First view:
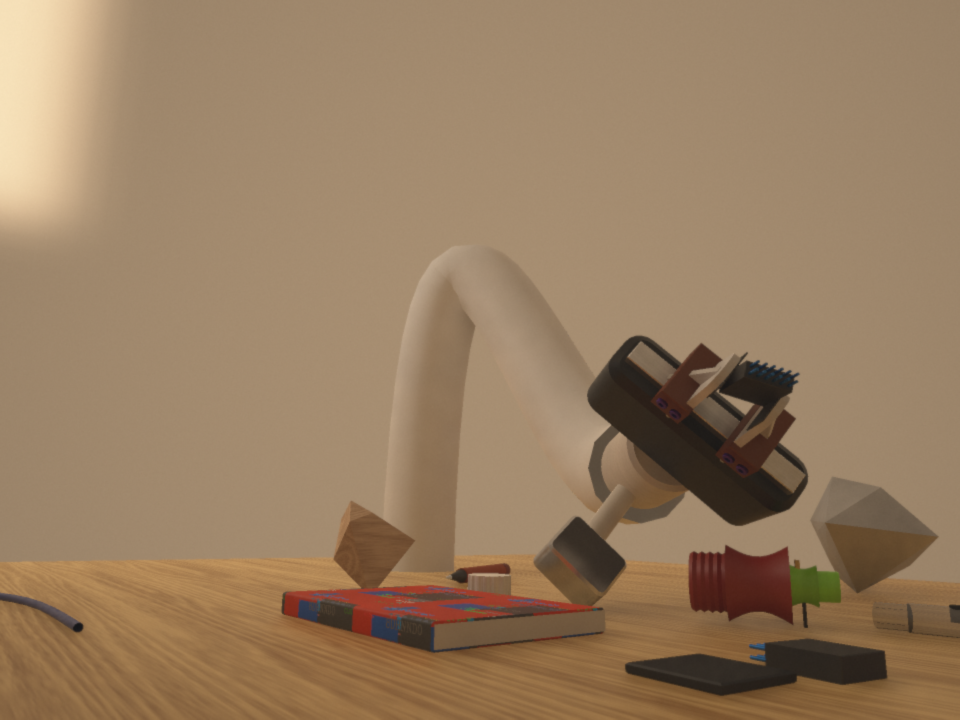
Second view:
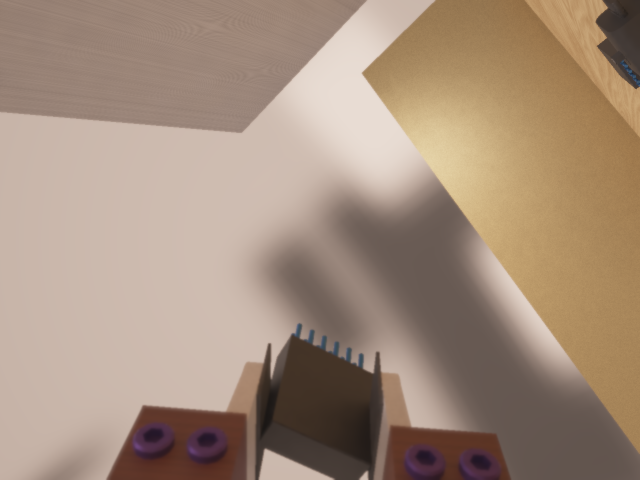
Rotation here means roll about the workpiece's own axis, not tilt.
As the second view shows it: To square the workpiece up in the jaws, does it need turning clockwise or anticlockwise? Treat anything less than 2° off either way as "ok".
Anticlockwise

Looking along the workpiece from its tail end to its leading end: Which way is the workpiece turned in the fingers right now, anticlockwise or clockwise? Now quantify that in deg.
Clockwise, 24.8°

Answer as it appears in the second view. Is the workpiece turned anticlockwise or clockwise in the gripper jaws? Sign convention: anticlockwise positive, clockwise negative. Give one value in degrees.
-24.8
